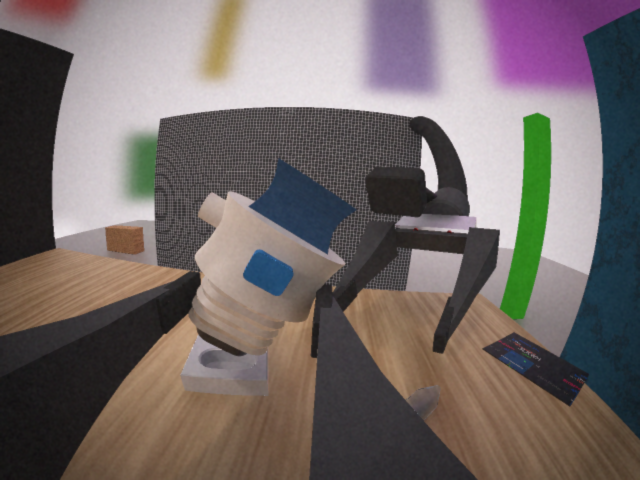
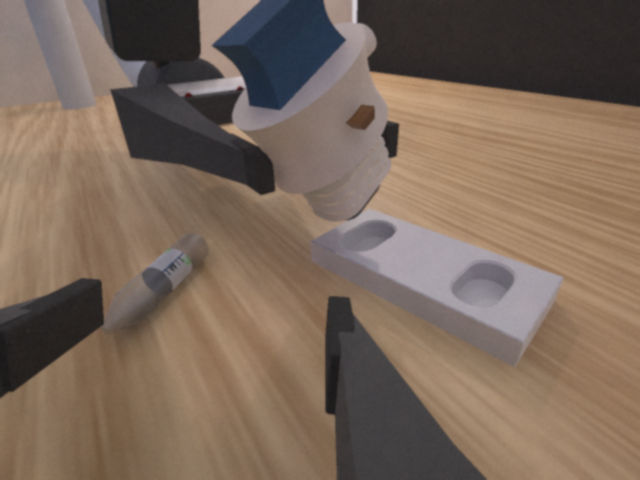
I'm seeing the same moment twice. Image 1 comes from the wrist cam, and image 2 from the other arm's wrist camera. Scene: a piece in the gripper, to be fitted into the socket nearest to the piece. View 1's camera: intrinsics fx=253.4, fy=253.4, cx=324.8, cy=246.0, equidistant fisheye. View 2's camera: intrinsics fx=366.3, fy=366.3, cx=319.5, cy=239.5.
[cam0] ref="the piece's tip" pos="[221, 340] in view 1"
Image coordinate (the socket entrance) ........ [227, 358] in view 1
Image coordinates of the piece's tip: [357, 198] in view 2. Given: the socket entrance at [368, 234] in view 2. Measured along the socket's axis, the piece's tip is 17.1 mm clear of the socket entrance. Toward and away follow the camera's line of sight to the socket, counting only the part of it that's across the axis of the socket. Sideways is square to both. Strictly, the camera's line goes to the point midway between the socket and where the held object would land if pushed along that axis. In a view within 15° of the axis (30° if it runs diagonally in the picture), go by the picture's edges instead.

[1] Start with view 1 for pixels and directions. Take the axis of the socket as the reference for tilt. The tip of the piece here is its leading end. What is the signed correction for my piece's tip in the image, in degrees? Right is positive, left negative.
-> 27.8°
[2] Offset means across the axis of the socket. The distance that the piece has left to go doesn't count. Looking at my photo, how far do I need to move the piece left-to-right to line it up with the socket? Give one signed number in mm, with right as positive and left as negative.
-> +1.7 mm
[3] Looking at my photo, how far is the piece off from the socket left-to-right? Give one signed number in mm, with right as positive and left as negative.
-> -1.7 mm
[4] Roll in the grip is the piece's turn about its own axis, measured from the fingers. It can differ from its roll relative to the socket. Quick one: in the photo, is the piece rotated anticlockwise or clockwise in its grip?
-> It's rotated anticlockwise in its grip.
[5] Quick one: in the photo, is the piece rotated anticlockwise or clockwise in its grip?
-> It's rotated anticlockwise in its grip.
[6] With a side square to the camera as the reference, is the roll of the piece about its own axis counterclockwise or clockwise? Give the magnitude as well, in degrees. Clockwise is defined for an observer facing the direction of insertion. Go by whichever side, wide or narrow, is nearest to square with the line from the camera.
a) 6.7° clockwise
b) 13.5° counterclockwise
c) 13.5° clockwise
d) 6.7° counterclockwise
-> d
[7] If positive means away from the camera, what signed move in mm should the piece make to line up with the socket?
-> +6.9 mm
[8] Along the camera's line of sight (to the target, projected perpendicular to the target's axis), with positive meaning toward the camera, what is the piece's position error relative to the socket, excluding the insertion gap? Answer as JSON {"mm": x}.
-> {"mm": 6.9}
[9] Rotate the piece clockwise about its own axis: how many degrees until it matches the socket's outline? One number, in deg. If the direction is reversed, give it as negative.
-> -0.6
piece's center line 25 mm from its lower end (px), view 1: [242, 302]
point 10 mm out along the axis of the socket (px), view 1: [225, 343]
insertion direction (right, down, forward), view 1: [-0.07, 0.97, 0.21]
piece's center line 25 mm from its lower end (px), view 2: [339, 159]
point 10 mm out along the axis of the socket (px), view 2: [369, 215]
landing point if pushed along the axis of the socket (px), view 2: [357, 229]
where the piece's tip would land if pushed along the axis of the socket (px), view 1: [225, 366]
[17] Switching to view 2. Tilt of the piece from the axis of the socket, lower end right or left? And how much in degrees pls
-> 18.8° right
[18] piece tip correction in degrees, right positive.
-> -18.8
